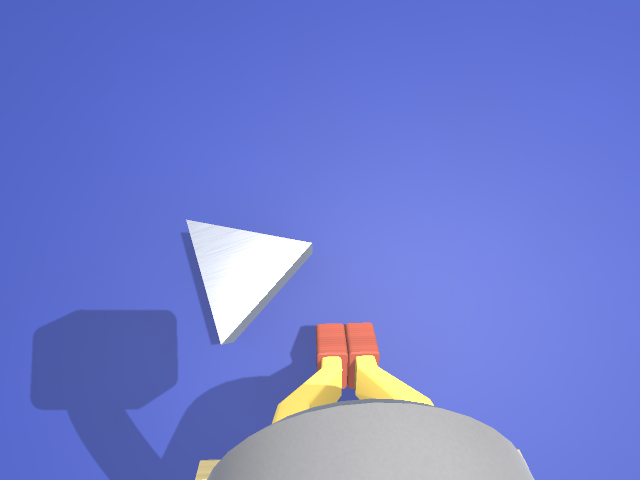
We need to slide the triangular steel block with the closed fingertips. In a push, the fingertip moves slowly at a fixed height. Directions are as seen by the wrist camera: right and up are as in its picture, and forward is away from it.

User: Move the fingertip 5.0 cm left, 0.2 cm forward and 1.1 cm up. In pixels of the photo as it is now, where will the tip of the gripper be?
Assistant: [225, 313]

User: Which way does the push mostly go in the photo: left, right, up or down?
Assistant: left

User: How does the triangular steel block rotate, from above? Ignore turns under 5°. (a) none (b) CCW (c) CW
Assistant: c
